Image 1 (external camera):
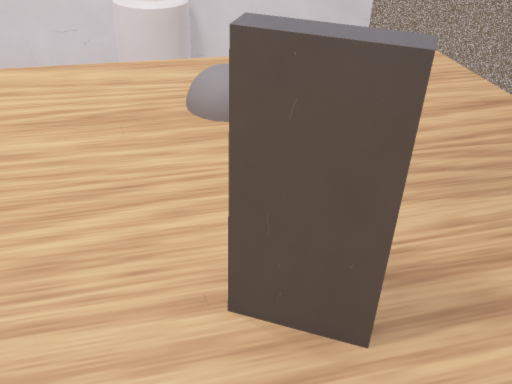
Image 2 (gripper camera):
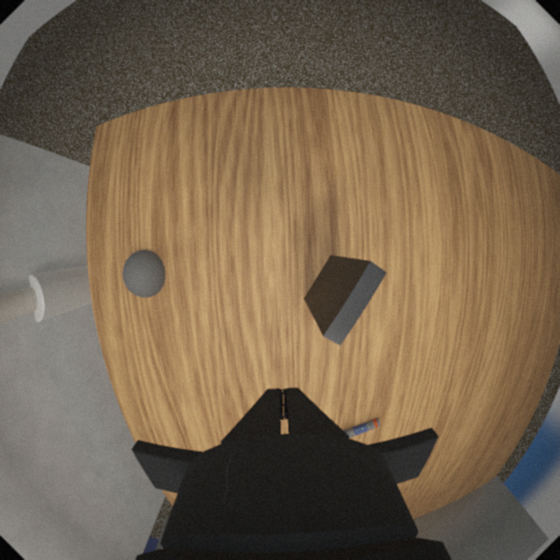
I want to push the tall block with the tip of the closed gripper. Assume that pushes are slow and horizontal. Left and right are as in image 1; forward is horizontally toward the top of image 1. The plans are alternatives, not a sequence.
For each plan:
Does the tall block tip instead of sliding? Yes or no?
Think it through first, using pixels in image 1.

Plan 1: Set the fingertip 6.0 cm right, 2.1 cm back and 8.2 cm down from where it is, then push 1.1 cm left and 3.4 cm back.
Center of mass: (313, 198)
Path: (360, 91) to (344, 130)
The push is 9.6 cm up, and the edge of the base is 0.8 cm past the center of mass.
Tipping takes table friction over about 0.1, and most tables have more.
Answer: Yes

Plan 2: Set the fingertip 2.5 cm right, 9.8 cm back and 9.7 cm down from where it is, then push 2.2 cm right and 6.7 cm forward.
Center of mass: (313, 198)
Path: (272, 253) to (325, 139)
The push is 8.1 cm up, and the edge of the base is 0.8 cm past the center of mass.
Tipping takes table friction over about 0.1, and most tables have more.
Answer: Yes
